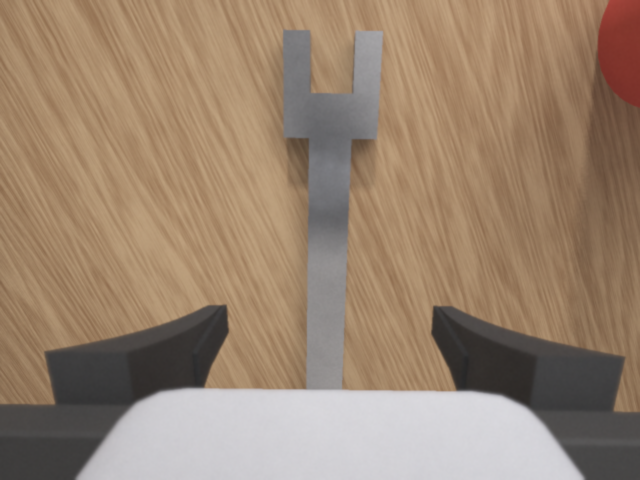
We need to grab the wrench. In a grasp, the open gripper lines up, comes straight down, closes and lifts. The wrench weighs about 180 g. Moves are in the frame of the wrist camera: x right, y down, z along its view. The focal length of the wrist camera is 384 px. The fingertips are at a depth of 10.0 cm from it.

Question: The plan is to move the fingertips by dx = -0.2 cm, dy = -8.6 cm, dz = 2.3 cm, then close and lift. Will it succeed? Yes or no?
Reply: Yes
